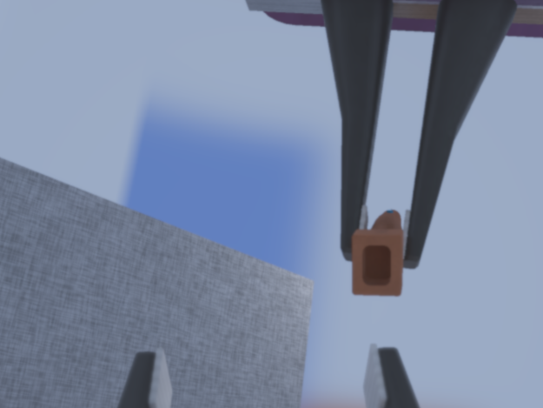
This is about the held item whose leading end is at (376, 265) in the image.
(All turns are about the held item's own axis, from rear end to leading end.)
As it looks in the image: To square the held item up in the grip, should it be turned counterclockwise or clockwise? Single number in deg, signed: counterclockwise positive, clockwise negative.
-7
